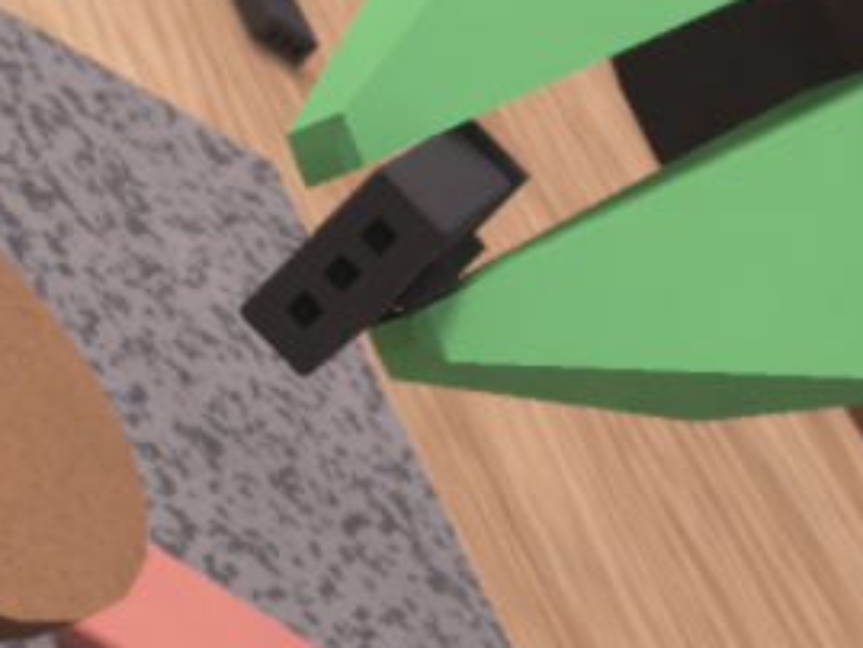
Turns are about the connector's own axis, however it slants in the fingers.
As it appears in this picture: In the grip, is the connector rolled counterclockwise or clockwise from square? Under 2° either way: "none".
counterclockwise
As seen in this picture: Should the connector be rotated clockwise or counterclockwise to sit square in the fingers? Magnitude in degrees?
clockwise, 22°
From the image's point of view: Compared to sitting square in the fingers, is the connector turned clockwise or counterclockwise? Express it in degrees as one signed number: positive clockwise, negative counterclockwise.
-22
